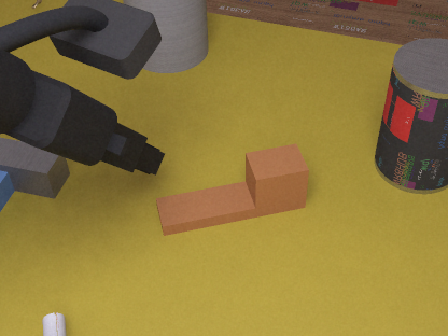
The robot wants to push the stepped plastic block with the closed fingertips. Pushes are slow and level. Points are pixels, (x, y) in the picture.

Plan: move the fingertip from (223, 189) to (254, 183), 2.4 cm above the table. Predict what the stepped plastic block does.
It slides along with almost no turn.
